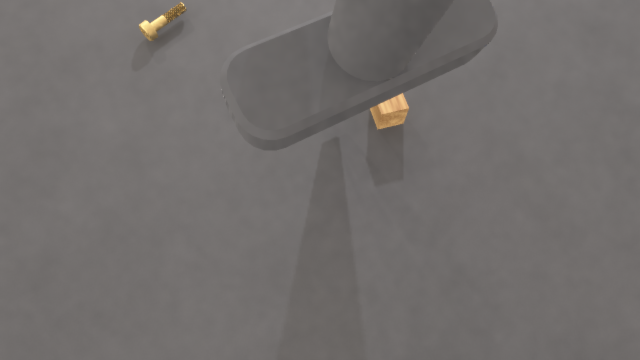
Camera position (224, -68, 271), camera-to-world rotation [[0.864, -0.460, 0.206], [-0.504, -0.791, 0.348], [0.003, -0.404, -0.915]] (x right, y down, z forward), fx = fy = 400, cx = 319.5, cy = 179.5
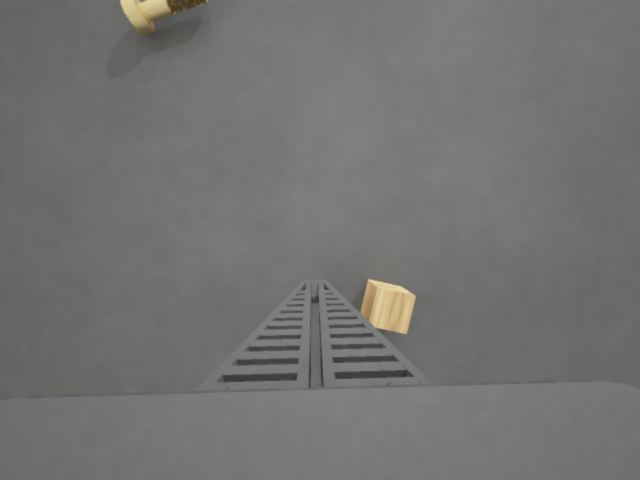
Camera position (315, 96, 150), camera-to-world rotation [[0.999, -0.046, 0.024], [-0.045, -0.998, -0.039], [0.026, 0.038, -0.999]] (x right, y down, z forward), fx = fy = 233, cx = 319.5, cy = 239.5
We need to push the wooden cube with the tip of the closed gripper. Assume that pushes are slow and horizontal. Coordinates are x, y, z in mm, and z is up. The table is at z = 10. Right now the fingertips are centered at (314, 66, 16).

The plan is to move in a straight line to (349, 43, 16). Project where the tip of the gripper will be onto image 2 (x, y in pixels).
(375, 318)

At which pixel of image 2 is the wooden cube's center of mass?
(386, 304)

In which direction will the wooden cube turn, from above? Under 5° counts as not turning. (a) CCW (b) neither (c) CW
a
